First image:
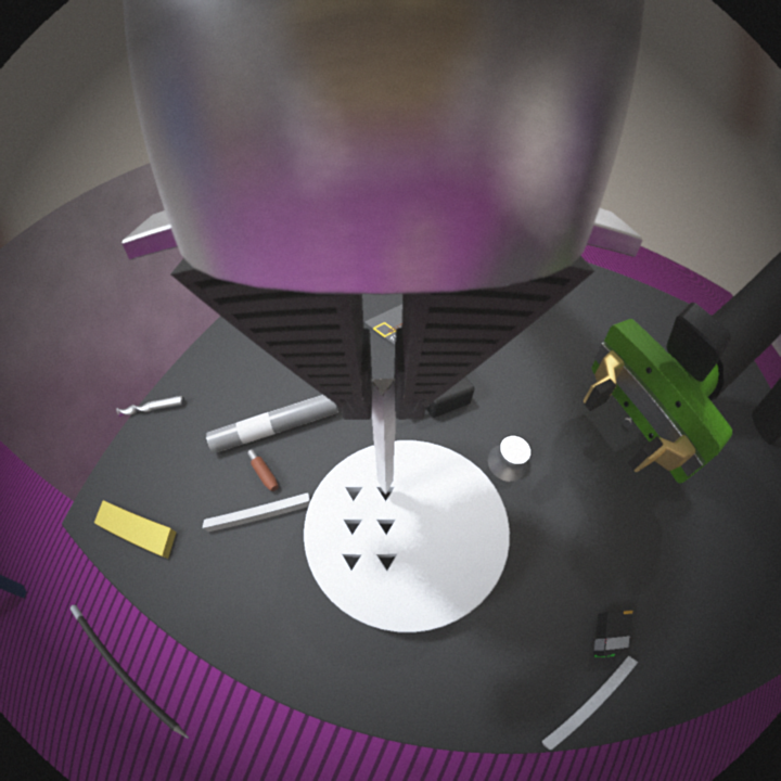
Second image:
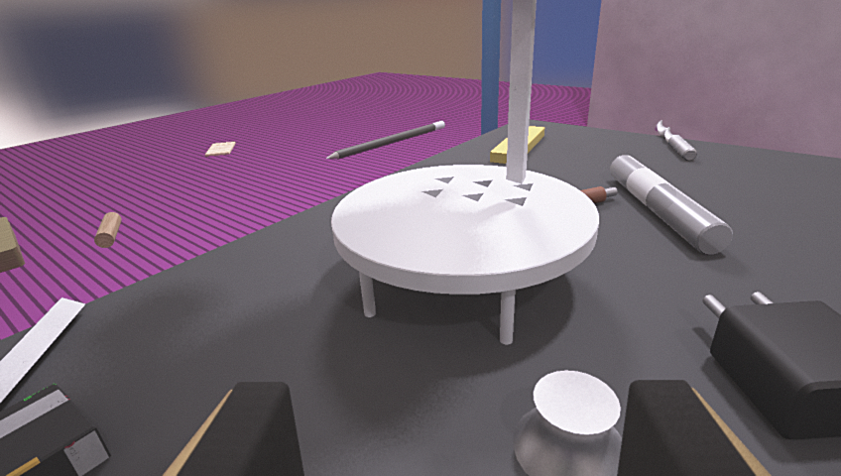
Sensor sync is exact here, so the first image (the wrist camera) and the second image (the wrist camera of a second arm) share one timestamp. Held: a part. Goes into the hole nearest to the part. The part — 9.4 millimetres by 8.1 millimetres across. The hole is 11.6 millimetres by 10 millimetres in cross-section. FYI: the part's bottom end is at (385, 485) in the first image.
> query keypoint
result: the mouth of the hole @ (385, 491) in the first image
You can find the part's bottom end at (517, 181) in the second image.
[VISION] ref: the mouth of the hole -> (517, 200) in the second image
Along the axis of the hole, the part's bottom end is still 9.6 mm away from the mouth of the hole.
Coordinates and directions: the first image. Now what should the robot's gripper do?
It's lined up and straight, so push it straight in.
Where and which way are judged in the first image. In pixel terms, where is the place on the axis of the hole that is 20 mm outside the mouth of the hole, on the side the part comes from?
(385, 476)
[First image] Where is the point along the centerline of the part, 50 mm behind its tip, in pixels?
(384, 436)
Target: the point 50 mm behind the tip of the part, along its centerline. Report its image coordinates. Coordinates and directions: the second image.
(524, 62)
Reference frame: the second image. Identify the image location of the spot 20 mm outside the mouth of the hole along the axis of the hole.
(519, 158)
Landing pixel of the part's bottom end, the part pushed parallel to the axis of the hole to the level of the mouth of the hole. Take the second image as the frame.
(516, 200)
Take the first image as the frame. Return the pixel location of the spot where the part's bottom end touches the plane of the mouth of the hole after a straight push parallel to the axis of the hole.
(385, 492)
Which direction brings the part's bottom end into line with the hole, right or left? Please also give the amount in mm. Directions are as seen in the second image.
Right, 0.3 mm
